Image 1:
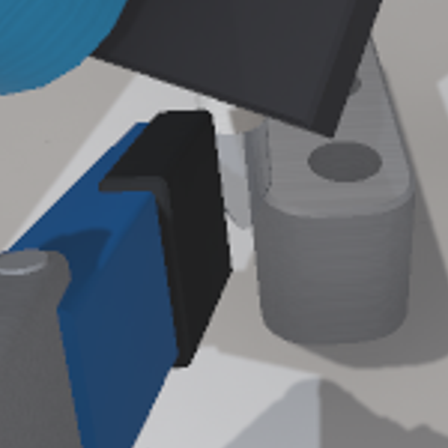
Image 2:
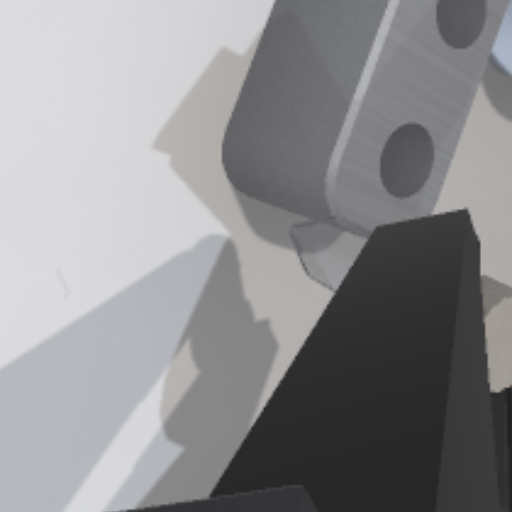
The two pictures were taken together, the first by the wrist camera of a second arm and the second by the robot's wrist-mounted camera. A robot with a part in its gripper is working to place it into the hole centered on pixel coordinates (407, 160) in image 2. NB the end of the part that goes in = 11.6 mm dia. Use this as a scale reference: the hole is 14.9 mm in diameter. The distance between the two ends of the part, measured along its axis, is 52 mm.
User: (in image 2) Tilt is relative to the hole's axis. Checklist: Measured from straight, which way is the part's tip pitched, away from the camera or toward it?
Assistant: The tip is pitched 4° away from the camera.

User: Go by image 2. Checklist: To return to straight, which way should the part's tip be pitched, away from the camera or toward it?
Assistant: The tip should be pitched 4° toward the camera.

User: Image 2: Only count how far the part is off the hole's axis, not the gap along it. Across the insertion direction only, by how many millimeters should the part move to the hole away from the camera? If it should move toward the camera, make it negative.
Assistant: +22.6 mm

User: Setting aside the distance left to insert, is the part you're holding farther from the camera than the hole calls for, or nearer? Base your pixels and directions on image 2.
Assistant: Nearer

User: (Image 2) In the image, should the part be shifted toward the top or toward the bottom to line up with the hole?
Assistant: Toward the top

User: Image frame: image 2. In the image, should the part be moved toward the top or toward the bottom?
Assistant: Top

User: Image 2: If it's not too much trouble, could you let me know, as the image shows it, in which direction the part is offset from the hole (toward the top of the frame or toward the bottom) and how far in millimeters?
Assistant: Toward the bottom of the frame, 18.4 mm

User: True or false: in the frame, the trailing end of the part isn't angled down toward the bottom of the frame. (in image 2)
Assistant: False

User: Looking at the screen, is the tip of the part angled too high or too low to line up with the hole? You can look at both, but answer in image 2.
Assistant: Too high
